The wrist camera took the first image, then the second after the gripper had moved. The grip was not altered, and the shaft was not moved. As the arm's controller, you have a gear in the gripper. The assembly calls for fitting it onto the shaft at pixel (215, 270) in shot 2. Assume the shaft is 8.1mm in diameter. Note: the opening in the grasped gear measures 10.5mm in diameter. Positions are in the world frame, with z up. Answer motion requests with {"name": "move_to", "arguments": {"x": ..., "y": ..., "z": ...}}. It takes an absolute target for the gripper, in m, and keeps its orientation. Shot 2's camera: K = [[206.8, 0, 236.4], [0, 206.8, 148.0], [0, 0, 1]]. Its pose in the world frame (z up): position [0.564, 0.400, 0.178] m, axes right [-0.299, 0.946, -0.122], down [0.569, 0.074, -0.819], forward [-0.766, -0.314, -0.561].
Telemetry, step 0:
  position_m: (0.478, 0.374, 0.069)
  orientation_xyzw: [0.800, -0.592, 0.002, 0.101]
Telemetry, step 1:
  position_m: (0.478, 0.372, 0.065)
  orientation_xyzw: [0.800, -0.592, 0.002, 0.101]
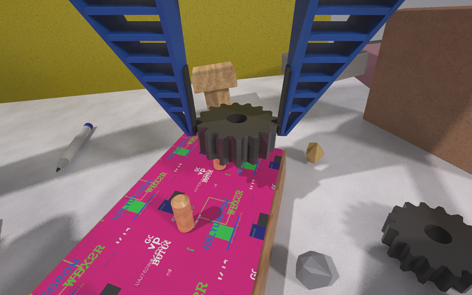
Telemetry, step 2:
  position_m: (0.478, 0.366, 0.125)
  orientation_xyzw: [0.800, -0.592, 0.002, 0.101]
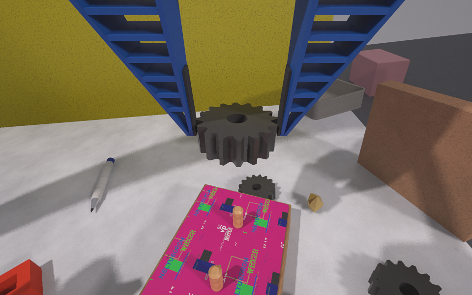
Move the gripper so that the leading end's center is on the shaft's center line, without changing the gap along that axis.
{"name": "move_to", "arguments": {"x": 0.516, "y": 0.365, "z": 0.125}}

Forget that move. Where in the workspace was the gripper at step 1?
(0.478, 0.372, 0.065)

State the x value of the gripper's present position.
0.478 m
